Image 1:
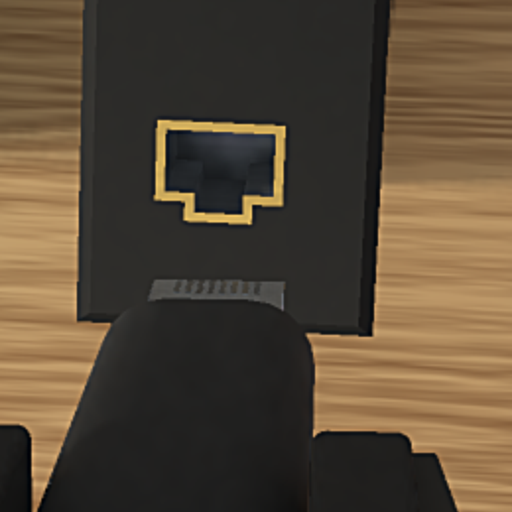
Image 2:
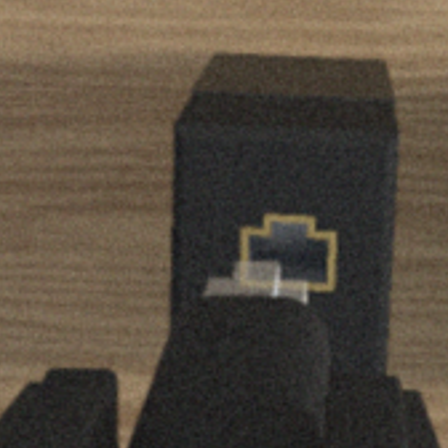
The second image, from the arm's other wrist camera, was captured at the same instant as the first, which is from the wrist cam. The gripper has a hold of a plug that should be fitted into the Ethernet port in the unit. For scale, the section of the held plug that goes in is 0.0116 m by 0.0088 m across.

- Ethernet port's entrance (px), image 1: (219, 163)
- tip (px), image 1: (219, 315)
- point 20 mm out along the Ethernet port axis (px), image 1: (206, 211)
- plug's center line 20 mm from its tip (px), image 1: (202, 398)
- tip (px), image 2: (258, 304)
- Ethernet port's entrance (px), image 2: (288, 259)
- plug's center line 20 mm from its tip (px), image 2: (245, 369)
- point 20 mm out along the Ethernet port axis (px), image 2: (282, 305)
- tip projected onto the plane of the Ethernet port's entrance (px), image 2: (272, 224)
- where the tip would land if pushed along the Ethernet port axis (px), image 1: (240, 211)

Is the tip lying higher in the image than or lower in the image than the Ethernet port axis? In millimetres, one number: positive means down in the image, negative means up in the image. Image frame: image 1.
5

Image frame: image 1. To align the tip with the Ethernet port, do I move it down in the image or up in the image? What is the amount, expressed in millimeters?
5 mm up

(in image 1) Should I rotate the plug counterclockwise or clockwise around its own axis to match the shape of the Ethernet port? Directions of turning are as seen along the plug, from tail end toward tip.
clockwise

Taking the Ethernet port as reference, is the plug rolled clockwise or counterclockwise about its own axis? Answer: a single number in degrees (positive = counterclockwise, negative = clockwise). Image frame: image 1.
2

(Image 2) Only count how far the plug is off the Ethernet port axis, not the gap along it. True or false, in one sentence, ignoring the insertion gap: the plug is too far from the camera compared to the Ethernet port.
False, it is not too far from the camera.

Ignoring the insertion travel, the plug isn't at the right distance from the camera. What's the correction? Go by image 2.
Move it farther from the camera.

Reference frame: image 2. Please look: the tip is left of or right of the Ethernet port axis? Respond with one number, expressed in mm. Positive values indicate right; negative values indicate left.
-3

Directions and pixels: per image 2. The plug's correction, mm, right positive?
3 mm
